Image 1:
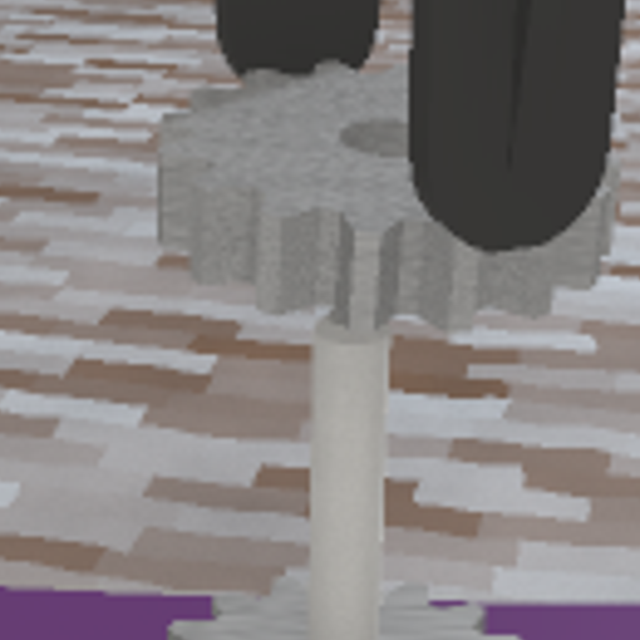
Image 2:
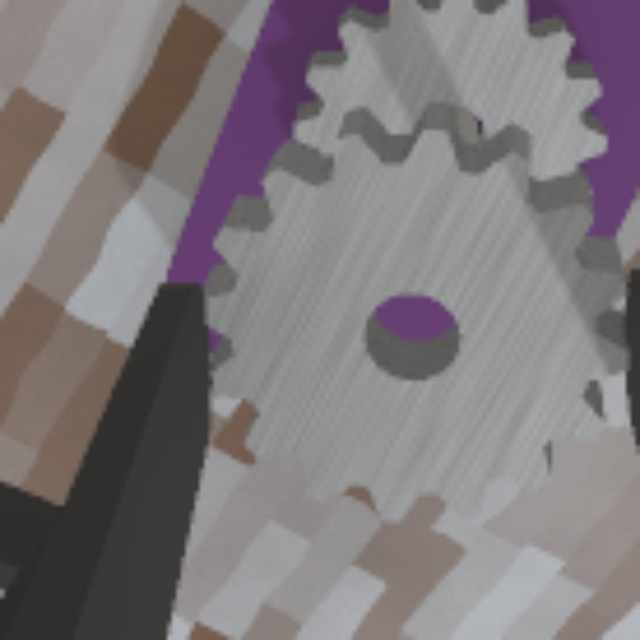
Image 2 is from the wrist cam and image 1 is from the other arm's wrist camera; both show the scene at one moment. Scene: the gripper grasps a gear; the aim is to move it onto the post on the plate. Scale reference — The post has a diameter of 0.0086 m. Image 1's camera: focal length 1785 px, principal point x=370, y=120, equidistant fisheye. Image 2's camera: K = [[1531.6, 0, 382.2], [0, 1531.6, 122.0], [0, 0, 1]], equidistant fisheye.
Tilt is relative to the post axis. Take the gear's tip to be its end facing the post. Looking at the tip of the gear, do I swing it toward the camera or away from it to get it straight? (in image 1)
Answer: Toward
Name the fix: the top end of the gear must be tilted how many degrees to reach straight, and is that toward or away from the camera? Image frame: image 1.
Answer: 3 degrees away from the camera
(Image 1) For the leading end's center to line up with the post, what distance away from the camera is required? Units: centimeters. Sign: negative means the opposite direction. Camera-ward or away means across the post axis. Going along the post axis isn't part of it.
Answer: 0.52
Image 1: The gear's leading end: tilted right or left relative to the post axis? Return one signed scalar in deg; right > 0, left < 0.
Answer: -2
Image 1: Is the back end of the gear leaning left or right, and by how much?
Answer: Right, 2°
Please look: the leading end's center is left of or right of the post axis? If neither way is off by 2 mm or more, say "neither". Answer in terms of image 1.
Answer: right
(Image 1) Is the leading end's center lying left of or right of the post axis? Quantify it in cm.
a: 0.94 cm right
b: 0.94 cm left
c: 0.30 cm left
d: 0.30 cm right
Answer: d
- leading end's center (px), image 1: x=383, y=228
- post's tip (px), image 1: x=352, y=316
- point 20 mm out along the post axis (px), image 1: x=357, y=146
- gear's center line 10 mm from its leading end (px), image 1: x=389, y=141
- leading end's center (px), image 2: x=417, y=300
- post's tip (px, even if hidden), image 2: x=464, y=254
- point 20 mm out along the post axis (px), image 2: x=472, y=320
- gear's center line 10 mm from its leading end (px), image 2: x=412, y=336
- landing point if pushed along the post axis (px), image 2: x=416, y=259
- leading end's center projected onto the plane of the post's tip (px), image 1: x=379, y=336
